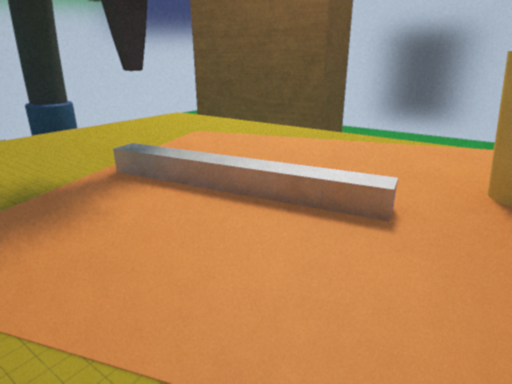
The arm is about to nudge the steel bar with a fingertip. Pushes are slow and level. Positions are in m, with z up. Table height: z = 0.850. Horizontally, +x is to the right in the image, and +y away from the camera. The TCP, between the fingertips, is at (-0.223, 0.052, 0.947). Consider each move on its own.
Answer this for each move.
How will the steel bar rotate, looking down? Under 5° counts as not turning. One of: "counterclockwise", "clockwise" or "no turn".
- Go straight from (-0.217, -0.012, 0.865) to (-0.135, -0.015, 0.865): clockwise
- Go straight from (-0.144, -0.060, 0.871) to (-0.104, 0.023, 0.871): clockwise
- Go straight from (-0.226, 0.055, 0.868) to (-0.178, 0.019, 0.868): no turn
